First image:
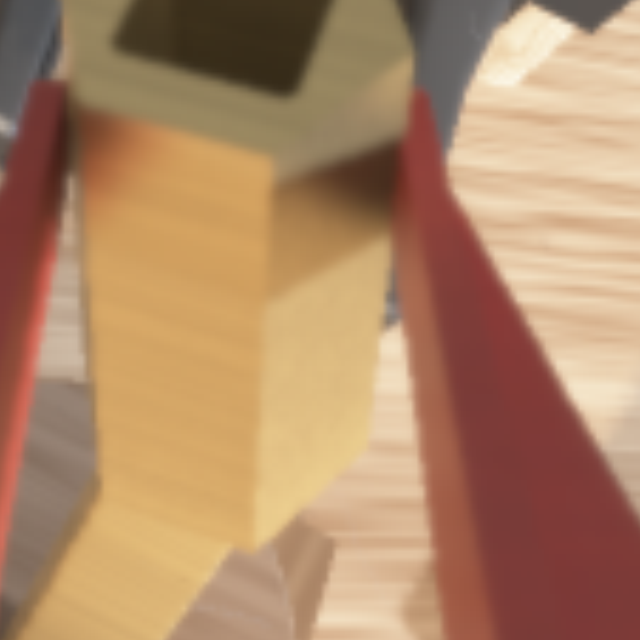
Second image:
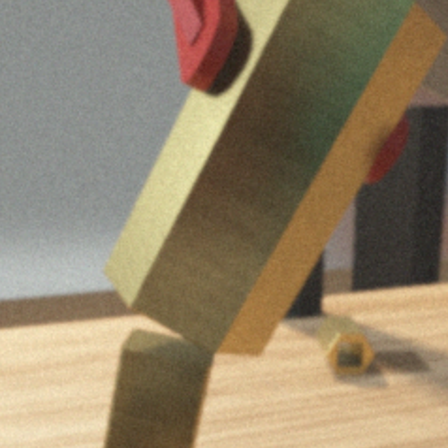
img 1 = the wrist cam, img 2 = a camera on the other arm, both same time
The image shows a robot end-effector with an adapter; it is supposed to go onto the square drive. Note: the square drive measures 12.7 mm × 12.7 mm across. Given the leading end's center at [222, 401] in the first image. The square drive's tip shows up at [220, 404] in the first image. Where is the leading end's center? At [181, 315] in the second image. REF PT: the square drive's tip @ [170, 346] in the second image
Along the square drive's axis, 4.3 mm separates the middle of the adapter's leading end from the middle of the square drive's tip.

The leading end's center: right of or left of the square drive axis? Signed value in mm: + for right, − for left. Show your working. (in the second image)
Leading end at [181, 315], square drive at [170, 346]
Gap along the axis ≈ 4.3 mm
Pushed straight on, it lands at [175, 343]
Its miss has a component of 4.0 px right
Scale that way ≈ 7.0 px/mm
Offset = 4.0 / 7.0 = 0.6 mm
So: 0.6

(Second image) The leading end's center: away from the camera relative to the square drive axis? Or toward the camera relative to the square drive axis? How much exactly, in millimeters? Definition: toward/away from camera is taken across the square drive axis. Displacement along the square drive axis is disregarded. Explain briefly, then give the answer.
The second image: leading end at [181, 315], square drive at [170, 346]
The first image: leading end at [222, 401], square drive at [220, 404]
Let g be the gap along the axis, d the offset away from the second image's camera, and s the offset to the right in the second image
s ≈ 0.6 mm
In the second image it looks 4.6 mm out along the axis: 0.97 g + 0.25 d = 4.6
In the first image it looks 0.2 mm out along the axis: 0.49 g - 0.84 d - 0.23 s = 0.2
Solving: g = 4.2 mm, d = 2.1 mm
So: Away, 2.1 mm

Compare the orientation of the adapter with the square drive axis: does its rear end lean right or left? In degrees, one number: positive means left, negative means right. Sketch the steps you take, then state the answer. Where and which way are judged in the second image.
Leading end at [181, 315]
30 mm back along its center line: [287, 116]
If it were straight, that would be at [225, 94]
The difference has a component of 65.8 px right
At about 7.64 px/mm, that's 65.8 / 7.64 = 8.6 mm
Its rear end leans asin(8.6 / 30) = 17° that way, so its leading end points left
So: -17

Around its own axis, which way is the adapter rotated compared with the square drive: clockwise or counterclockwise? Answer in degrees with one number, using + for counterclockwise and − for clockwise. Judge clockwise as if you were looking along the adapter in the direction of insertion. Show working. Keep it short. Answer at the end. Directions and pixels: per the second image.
Across its leading end, its midline runs from [107, 274] to [254, 355]
Matched to the square drive, that would run from [107, 274] to [254, 354]
So it's rolled about 0°
So: 0
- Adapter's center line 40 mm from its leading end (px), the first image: [229, 76]
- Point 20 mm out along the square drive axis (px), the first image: [291, 290]
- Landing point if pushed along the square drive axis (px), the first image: [208, 423]
